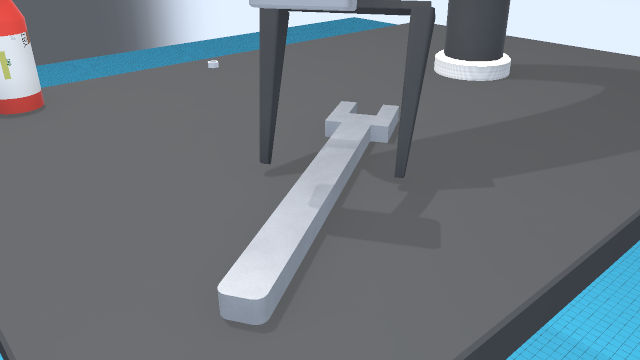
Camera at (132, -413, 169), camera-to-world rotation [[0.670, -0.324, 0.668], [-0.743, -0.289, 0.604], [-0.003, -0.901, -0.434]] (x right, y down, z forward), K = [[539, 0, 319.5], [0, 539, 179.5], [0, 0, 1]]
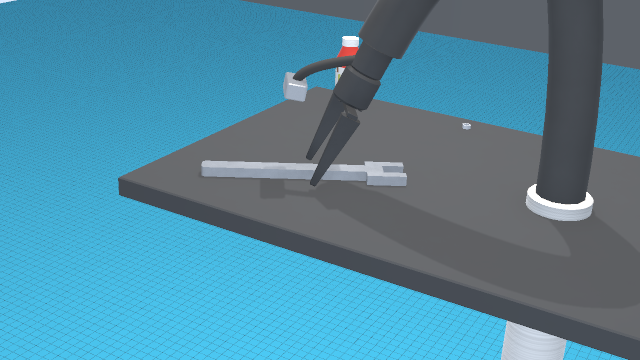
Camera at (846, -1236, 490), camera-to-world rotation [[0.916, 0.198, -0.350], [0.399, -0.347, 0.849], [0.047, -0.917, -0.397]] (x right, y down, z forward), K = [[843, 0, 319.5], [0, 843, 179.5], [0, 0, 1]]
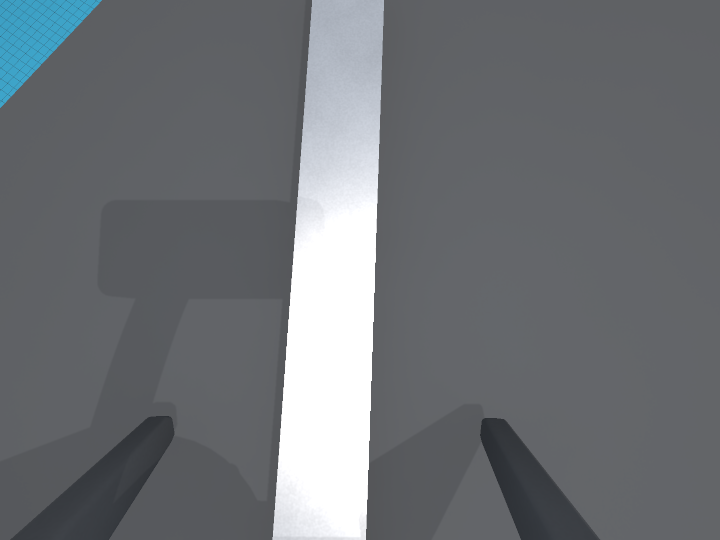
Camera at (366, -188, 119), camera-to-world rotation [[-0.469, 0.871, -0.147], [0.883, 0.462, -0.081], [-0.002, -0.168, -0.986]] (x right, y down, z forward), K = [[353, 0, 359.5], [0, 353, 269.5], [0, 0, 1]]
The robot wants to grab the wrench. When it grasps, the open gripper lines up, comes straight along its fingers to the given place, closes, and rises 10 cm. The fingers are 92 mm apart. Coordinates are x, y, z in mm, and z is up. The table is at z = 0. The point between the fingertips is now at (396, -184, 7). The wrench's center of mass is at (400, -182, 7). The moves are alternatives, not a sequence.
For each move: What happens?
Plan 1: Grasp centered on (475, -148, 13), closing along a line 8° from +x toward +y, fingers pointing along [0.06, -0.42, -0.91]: A finger hits the wrench on the way in.
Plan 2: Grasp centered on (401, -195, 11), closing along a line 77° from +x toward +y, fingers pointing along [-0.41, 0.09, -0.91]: It slips out of the fingers as they lift.
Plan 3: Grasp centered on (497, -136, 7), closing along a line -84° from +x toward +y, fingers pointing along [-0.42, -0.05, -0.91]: It swings in the fingers, since they grip too far from its center of mass.
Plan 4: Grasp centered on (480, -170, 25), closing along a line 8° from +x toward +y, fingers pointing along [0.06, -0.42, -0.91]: The fingers miss it, and close on air.
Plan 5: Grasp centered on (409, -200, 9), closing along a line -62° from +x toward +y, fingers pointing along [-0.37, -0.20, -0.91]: It's held firmly, and lifts cleanly.
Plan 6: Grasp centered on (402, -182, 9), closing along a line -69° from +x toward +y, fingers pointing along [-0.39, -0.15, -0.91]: It's held firmly, and lifts cleanly.
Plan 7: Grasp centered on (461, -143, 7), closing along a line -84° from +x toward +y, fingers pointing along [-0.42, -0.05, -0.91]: It swings in the fingers, since they grip too far from its center of mass.
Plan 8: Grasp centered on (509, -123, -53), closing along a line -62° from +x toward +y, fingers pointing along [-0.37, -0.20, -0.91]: A finger hits the table on the way in.
